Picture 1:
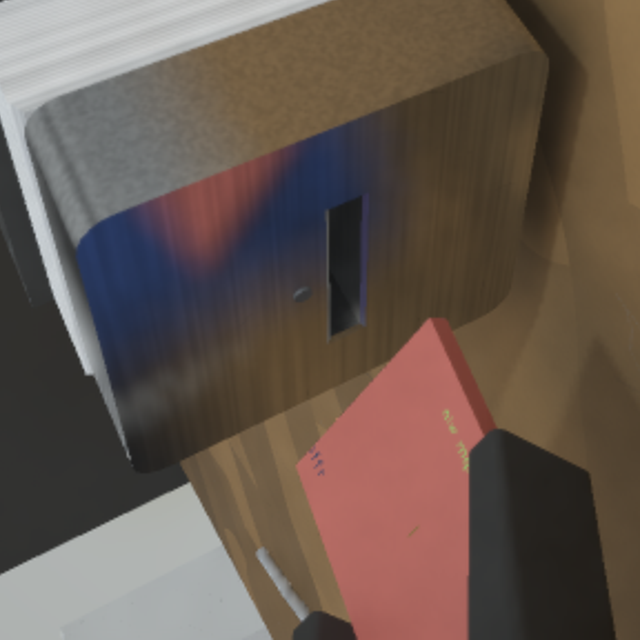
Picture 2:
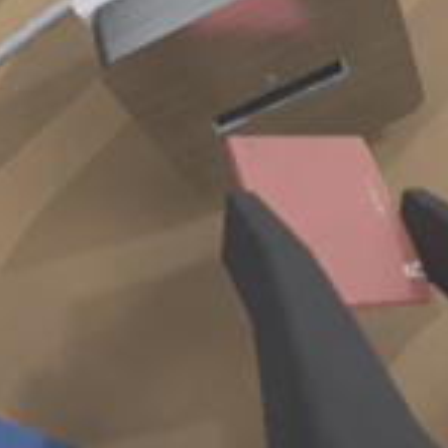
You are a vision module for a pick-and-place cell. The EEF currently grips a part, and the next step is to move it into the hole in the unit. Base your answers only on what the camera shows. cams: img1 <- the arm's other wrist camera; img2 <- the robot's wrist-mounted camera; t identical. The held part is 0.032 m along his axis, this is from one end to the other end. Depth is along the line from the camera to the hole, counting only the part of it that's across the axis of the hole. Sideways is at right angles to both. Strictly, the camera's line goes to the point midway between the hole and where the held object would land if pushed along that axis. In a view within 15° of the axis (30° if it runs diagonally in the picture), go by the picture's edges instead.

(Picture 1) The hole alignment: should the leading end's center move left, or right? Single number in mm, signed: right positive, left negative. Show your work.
Leading end at (368, 392), hole at (347, 273)
Gap along the axis ≈ 13.1 mm
Pushed straight in, it lands at (311, 288)
Its miss has a component of 38.7 px left
Scale that way ≈ 9.89 px/mm
Offset = 38.7 / 9.89 = 3.9 mm
Answer: 3.9
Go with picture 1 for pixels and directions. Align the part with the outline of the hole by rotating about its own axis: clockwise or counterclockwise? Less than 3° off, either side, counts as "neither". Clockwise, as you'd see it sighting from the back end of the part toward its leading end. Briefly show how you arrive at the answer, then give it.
Across its leading end, its midline runs from (303, 463) to (437, 316)
Matched to the hole, that would run from (368, 449) to (368, 328)
So it's rolled about 35° clockwise
Answer: counterclockwise
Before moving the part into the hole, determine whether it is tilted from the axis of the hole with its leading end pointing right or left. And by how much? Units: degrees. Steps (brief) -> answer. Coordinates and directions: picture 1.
Leading end at (368, 392)
20 mm back along its center line: (445, 583)
If it were straight, that would be at (467, 575)
The difference has a component of 23.2 px left
At about 11.55 px/mm, that's 23.2 / 11.55 = 2.0 mm
Its back end leans asin(2.0 / 20) = 6° that way, so its leading end points right
Answer: right, 6°
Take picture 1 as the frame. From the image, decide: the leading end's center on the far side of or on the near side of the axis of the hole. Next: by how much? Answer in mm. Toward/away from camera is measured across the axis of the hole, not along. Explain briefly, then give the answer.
Picture 1: leading end at (368, 392), hole at (347, 273)
Picture 2: leading end at (295, 140), hole at (279, 96)
Let g be the gap along the axis, d the offset away from picture 1's camera, and s the offset to the right in picture 1
s ≈ -3.9 mm
In picture 1 it looks 11.0 mm out along the axis: 0.89 g + 0.46 d + 0.01 s = 11.0
In picture 2 it looks -0.1 mm across the axis (right is positive): -0.95 d + 0.31 s = -0.1
Solving: g = 13.0 mm, d = -1.2 mm
Answer: near side, 1.2 mm
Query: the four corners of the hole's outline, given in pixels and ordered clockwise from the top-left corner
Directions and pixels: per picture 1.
(330, 211), (364, 197), (361, 326), (332, 340)
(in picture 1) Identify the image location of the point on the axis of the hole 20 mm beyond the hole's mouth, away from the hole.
(438, 433)
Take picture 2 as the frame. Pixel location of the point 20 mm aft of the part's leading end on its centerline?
(334, 237)
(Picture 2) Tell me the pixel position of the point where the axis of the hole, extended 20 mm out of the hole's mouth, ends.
(314, 187)
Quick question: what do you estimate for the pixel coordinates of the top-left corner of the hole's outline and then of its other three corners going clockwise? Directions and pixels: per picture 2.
(212, 120), (340, 60), (345, 73), (219, 130)
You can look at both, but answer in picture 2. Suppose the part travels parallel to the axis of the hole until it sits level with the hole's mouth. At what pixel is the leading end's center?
(272, 82)
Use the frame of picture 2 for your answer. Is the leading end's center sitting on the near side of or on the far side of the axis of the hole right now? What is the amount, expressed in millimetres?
near side, 4.1 mm
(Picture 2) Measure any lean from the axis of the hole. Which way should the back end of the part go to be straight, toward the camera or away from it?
Away from the camera, by 7°.
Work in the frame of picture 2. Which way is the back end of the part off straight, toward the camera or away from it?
Toward the camera, by 7°.
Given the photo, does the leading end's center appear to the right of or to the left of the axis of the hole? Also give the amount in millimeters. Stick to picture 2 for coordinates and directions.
left, 0.1 mm
